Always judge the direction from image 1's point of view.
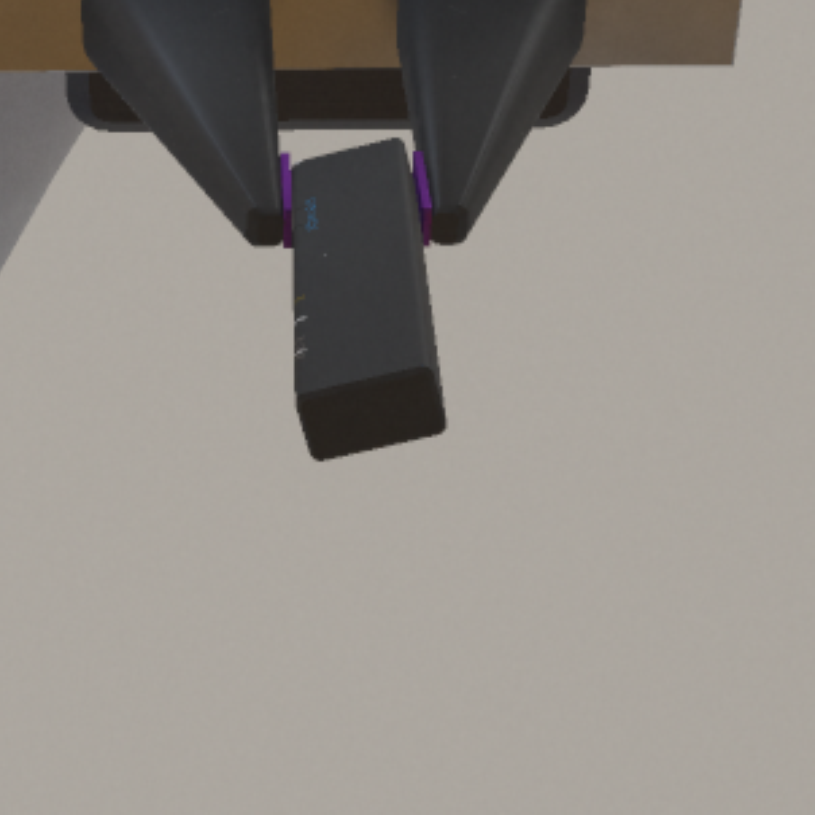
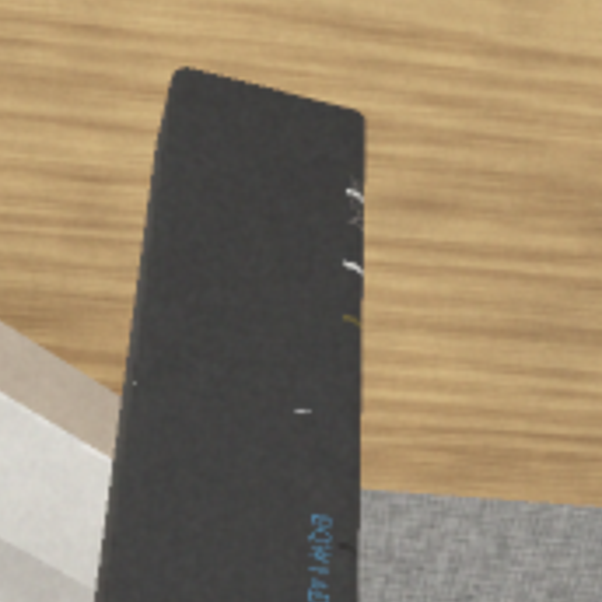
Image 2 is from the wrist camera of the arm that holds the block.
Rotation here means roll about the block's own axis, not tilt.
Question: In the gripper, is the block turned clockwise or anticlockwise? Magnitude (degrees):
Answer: Anticlockwise, 15°

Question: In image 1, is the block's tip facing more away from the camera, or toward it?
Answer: Toward
